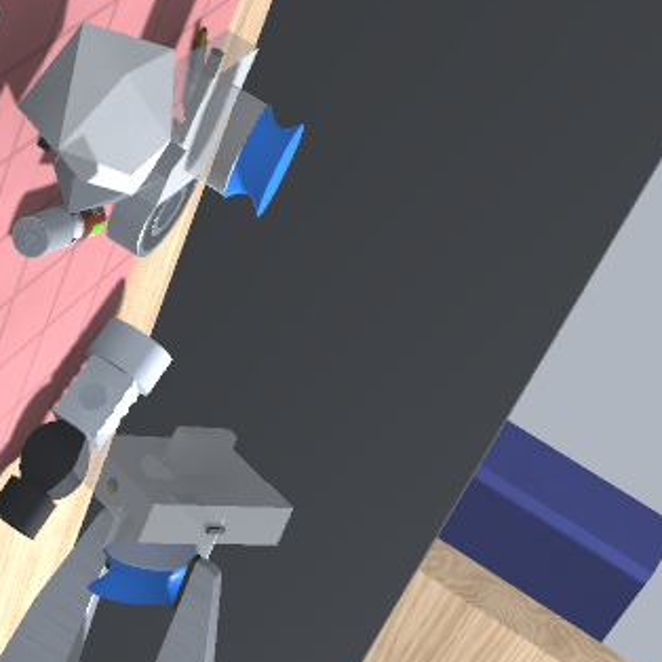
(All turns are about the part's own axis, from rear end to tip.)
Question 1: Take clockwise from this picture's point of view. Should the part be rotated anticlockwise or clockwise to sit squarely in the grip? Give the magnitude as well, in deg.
anticlockwise, 31°

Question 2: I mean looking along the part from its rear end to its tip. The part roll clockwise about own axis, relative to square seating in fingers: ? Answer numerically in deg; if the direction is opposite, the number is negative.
-31

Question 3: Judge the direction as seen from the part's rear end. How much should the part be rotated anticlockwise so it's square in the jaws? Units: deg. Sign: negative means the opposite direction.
-31
